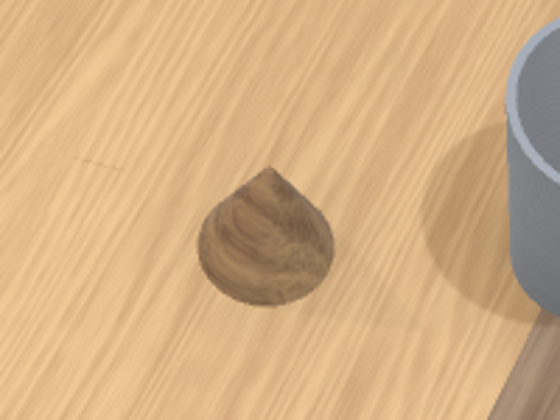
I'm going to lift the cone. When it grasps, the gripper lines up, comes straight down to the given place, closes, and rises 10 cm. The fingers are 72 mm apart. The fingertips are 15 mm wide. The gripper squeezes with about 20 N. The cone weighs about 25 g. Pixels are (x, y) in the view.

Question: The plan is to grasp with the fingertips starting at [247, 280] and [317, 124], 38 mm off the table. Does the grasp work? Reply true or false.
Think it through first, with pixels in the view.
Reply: Way in: clear.
The fingers overlap it by 17 mm from their tips.
Width at the pads: 17 mm
Once gripped, the pads press on it about 25° from head-on.
Weight: about 25 g
Center of mass: [267, 226], 3 mm horizontally from the middle of where it's gripped
The pads can hold that.
Answer: true
